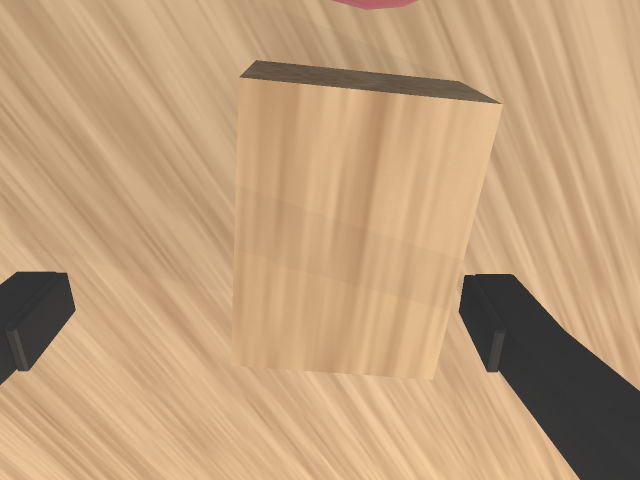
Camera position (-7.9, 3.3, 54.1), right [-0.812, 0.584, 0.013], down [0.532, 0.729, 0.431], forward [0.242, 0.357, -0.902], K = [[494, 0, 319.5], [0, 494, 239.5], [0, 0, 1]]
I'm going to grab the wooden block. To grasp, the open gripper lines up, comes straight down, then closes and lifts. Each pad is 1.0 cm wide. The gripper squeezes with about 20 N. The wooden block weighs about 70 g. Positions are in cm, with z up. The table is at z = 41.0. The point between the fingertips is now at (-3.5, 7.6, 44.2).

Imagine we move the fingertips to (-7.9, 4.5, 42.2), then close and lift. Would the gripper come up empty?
Yes.

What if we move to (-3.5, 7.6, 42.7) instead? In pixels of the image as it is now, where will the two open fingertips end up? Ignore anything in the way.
(96, 262) and (446, 264)
